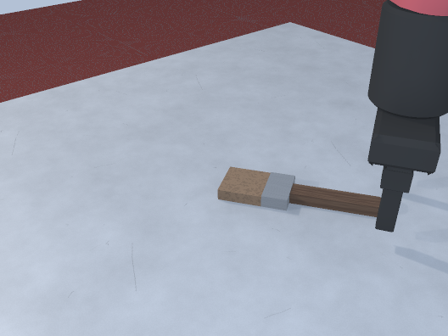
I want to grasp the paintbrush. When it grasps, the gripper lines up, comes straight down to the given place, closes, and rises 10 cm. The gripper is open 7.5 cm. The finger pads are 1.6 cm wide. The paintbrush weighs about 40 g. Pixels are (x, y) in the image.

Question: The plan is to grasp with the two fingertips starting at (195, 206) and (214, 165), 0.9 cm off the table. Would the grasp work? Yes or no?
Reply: No
